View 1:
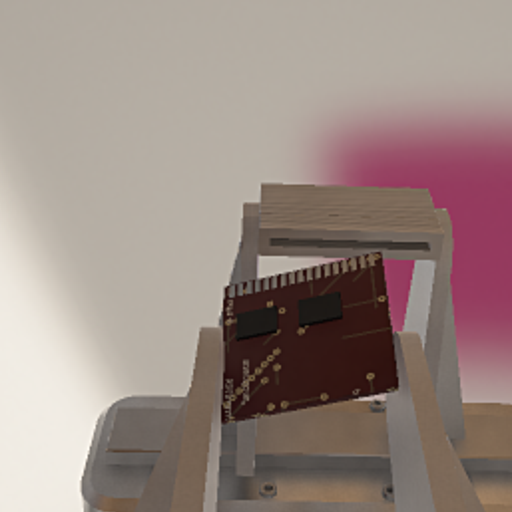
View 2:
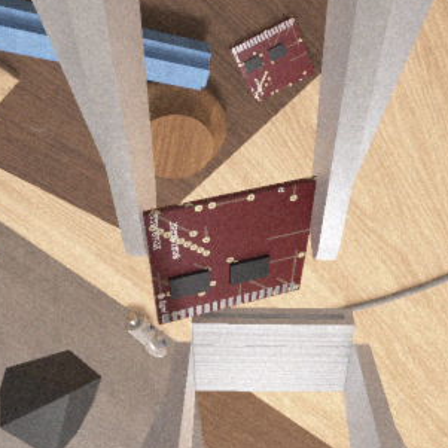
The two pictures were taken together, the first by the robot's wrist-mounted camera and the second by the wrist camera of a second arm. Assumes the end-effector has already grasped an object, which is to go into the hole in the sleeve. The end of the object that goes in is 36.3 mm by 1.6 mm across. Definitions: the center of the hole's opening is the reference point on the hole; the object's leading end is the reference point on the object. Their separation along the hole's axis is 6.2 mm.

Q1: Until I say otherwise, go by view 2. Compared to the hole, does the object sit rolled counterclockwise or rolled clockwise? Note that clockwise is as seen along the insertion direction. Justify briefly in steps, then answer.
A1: Across its leading end, its midline runs from [158, 322] to [298, 287]
Matched to the hole, that would run from [155, 302] to [303, 307]
So it's rolled about 20° counterclockwise
=> counterclockwise
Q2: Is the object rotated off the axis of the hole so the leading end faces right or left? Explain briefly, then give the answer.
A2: Leading end at [230, 304]
30 mm back along its center line: [232, 217]
If it were straight, that would be at [229, 192]
The difference has a component of 4.5 px right
At about 4.76 px/mm, that's 4.5 / 4.76 = 0.9 mm
Its tail end leans asin(0.9 / 30) = 2° that way, so its leading end points left
=> left
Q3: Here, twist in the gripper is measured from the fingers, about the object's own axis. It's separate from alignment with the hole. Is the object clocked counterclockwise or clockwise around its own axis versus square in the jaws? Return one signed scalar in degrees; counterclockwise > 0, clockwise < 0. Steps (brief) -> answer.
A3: Across its leading end, its midline runs from [158, 322] to [298, 287]
Square in the fingers, that would run from [155, 302] to [303, 306]
So it's rolled about 19° counterclockwise
=> +19
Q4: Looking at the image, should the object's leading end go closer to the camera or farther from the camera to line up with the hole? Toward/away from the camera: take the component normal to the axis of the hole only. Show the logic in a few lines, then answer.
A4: View 2: leading end at [230, 304], hole at [273, 315]
View 1: leading end at [301, 271], hole at [350, 244]
Let g be the gap along the axis, d the offset away from view 2's camera, and s the offset to the right in view 2
s ≈ -11.0 mm
In view 2 it looks 2.2 mm out along the axis: 0.79 g + 0.61 d + 0.03 s = 2.2
In view 1 it looks 4.2 mm out along the axis: 0.48 g - 0.85 d + 0.2 s = 4.2
Solving: g = 6.3 mm, d = -4.0 mm
=> farther
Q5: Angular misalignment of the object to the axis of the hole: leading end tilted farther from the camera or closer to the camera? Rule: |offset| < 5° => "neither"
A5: farther
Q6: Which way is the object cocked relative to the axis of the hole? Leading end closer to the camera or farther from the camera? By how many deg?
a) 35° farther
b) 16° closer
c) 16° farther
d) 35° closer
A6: c
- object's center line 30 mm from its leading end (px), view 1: [307, 380]
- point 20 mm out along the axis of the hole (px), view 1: [357, 290]
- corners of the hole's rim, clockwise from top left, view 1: [269, 238], [431, 242], [430, 250], [269, 246]
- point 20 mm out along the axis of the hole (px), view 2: [276, 249]
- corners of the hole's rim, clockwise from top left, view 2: [202, 312], [343, 314], [344, 319], [201, 317]
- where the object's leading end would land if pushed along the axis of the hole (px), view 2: [230, 324]
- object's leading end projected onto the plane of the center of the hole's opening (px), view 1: [301, 257]
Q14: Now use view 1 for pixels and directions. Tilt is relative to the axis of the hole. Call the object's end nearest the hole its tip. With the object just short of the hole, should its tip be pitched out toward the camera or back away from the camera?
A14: Back away from the camera
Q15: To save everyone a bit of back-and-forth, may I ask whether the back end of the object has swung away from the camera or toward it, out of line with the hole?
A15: Away
